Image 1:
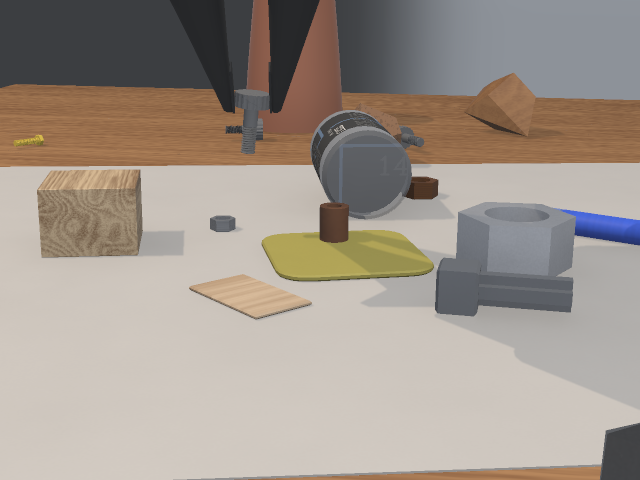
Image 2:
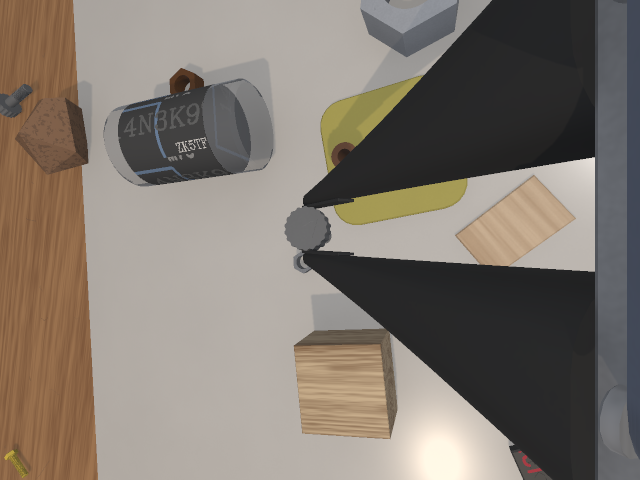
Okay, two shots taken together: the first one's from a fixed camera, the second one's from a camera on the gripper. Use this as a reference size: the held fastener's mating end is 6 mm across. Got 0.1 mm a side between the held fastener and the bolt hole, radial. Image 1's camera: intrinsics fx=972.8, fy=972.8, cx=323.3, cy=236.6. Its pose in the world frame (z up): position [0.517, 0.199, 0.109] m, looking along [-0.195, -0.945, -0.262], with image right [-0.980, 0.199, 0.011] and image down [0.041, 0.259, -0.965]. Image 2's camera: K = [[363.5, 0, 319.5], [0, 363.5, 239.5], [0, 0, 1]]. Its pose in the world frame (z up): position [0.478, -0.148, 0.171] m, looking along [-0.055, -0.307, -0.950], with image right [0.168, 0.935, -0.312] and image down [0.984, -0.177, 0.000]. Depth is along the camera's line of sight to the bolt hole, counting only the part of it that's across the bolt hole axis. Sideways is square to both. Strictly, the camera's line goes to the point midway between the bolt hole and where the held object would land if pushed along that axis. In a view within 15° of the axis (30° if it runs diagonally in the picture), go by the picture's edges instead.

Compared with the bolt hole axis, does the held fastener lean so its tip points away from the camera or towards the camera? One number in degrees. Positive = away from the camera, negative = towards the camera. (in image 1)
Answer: 3

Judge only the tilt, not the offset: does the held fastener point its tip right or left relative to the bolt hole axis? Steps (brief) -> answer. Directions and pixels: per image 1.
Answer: Tip at (247, 152)
20 mm back along its center line: (251, 103)
If it were straight, that would be at (247, 103)
The difference has a component of 4.9 px right
At about 2.51 px/mm, that's 4.9 / 2.51 = 2.0 mm
Its rear end leans asin(2.0 / 20) = 6° that way, so its tip points left
Answer: left

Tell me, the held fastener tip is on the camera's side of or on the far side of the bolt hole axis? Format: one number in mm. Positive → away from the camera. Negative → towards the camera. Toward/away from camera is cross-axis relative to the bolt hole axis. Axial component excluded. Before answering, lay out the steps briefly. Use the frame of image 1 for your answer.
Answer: Image 1: tip at (247, 152), bolt hole at (334, 205)
Image 2: tip at (324, 236), bolt hole at (344, 155)
Let g be the gap along the axis, d the offset away from image 1's camera, and s the offset to the right in image 1
s ≈ -35.4 mm
In image 1 it looks 21.1 mm out along the axis: 0.97 g + 0.23 d + 0.01 s = 21.1
In image 2 it looks 27.6 mm across the axis (down is positive): 0.69 d - 0.72 s = 27.6
Solving: g = 21.4 mm, d = 3.1 mm
Answer: 3.1

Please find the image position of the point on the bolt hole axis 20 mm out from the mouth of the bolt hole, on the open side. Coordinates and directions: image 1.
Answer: (335, 157)

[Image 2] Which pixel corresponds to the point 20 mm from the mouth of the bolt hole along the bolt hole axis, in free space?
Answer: (331, 144)

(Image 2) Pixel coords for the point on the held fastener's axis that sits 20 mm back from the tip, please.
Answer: (309, 229)

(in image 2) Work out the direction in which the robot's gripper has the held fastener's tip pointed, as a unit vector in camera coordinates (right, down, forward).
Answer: [0.26, 0.10, 0.96]

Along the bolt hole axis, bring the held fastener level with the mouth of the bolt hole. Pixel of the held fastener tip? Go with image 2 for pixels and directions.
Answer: (338, 236)

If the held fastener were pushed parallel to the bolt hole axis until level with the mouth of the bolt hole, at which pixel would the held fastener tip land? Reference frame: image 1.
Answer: (248, 203)
